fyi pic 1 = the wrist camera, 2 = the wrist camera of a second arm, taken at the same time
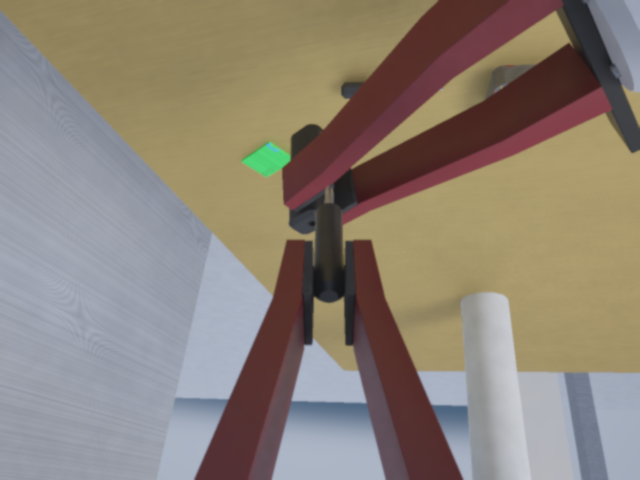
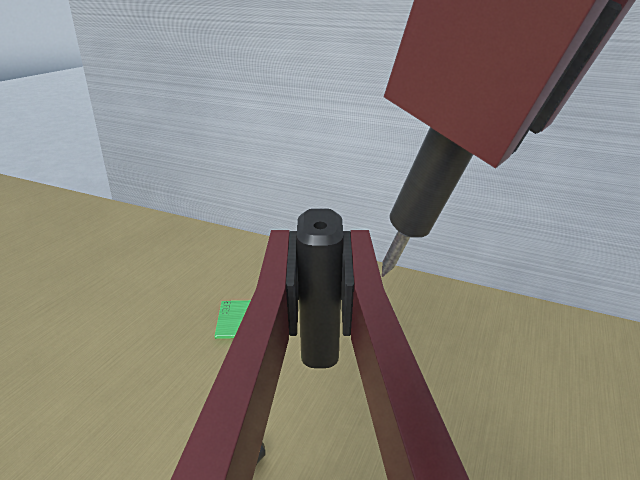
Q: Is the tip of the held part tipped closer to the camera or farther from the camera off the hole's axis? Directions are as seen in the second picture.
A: Farther

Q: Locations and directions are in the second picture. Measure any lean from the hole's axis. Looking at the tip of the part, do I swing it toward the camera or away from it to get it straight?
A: Toward

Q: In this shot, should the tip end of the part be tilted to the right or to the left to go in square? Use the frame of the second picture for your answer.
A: It should be tilted to the right.

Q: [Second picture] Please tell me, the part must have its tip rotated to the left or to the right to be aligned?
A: To the right.

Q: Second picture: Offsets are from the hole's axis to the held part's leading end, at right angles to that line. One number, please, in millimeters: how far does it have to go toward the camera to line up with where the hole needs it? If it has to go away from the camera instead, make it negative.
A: -20.7 mm

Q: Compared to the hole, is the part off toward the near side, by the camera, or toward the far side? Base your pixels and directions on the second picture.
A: Toward the near side, 20.7 mm.

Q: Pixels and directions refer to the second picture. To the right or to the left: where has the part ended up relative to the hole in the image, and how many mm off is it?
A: To the right, 16.7 mm

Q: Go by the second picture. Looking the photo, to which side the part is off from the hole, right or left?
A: Right
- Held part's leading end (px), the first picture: [329, 184]
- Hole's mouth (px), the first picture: [312, 223]
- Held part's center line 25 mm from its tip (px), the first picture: [329, 225]
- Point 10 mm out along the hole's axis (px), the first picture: [312, 243]
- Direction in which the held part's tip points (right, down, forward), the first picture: [0.02, -0.64, 0.76]
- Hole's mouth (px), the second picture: [320, 225]
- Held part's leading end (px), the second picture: [382, 276]
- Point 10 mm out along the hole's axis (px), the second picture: [320, 194]
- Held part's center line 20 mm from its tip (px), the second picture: [412, 217]
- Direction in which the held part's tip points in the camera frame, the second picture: [-0.23, 0.68, 0.70]
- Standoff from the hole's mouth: 0.2 mm
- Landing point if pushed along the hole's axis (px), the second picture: [382, 276]
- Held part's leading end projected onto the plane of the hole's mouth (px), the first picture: [329, 183]

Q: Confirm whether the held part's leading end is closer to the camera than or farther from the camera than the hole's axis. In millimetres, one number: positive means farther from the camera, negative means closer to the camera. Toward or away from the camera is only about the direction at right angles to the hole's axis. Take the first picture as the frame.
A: -25.7

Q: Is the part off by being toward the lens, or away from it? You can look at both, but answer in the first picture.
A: Toward the lens, 25.7 mm.
